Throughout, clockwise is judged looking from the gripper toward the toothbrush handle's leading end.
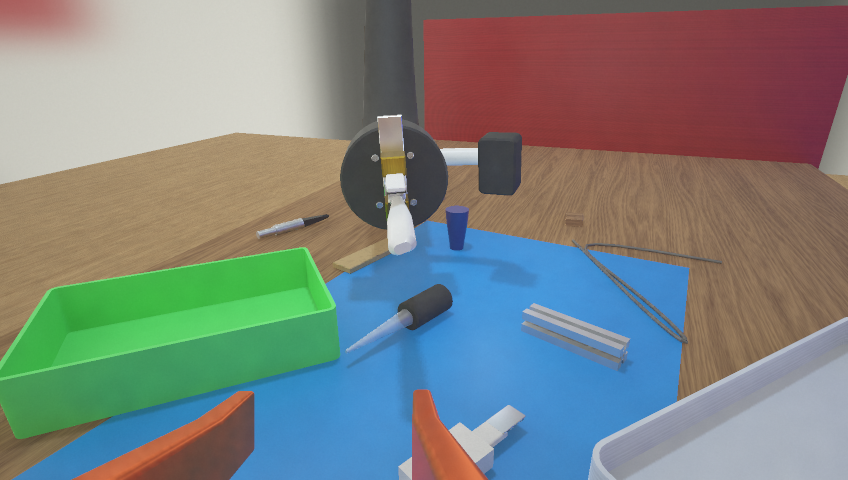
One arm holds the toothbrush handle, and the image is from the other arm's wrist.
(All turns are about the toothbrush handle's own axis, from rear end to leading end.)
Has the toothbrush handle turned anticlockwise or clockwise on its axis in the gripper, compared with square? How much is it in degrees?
16 deg clockwise
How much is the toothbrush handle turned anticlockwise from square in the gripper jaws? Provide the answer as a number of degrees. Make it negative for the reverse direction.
-16
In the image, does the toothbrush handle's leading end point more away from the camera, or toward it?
Toward
